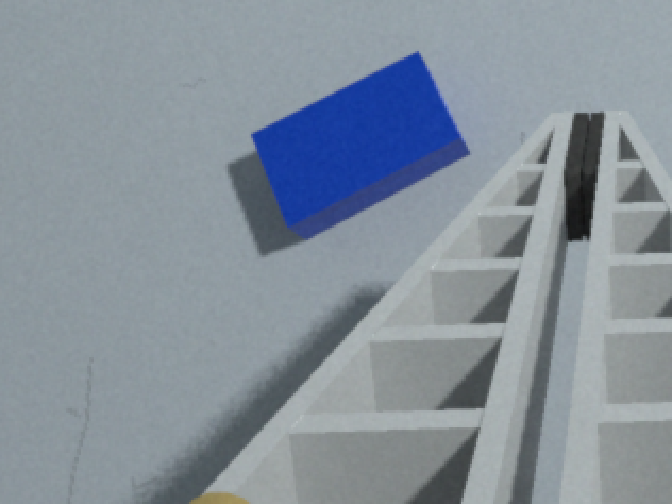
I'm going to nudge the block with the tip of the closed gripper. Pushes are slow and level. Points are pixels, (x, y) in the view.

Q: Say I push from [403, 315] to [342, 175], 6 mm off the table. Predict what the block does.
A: It slides, and turns clockwise by about 25° (seen from above).
